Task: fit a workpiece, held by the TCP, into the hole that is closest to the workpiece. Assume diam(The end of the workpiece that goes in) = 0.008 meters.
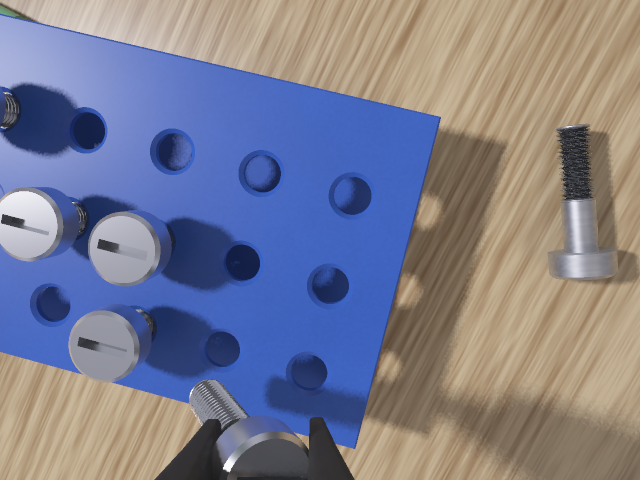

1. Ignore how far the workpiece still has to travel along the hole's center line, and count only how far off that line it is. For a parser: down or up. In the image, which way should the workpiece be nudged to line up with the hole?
up

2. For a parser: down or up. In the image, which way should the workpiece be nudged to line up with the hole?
up

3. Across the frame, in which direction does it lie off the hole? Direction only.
right

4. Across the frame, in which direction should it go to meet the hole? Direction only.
left

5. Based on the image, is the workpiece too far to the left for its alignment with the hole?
No

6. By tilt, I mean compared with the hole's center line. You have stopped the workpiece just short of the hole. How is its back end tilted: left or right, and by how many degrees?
Right, 29.5°

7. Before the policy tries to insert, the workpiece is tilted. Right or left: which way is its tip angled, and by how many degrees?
Left, 29.5 degrees
